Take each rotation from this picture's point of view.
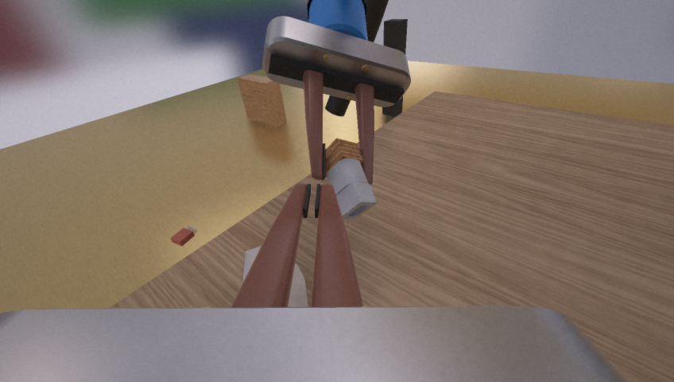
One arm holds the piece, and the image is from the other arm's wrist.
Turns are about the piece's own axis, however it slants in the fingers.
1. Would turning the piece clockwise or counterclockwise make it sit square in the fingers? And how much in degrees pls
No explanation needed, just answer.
counterclockwise, 19 degrees

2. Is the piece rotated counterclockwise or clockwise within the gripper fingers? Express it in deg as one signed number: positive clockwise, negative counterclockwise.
+19
